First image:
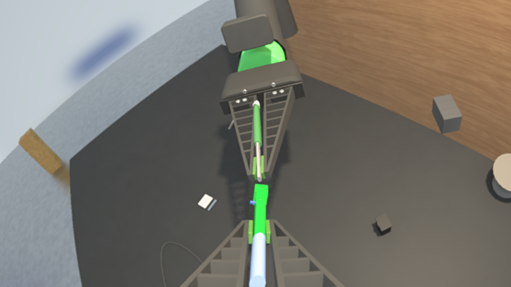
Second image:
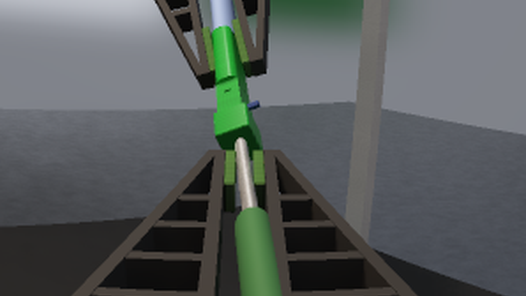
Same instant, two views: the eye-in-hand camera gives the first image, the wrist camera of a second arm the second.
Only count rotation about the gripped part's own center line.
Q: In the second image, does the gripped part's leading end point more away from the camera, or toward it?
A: toward

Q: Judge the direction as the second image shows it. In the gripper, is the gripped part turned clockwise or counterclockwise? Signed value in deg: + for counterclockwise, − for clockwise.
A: 8

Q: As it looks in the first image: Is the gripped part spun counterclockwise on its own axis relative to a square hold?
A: no

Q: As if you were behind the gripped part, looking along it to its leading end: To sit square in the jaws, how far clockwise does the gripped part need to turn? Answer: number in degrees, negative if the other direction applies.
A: -8
